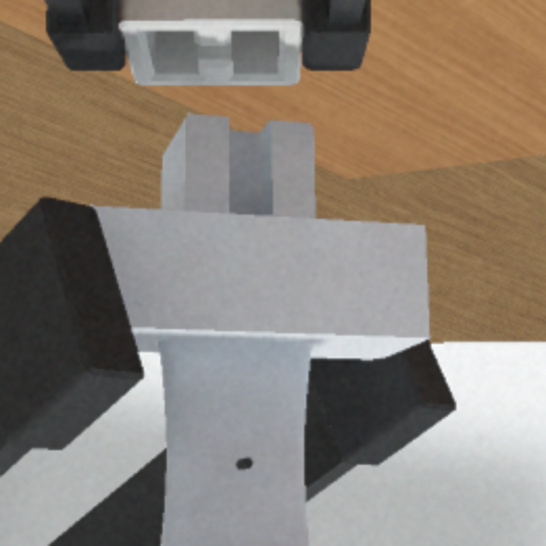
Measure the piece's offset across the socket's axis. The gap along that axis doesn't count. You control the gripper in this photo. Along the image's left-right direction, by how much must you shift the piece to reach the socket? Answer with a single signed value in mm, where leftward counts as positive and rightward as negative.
+3 mm
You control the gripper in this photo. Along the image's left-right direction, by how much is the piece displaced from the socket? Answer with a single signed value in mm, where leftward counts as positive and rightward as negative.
-3 mm
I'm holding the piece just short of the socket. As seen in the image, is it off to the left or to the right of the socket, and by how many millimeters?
To the right, 3 mm
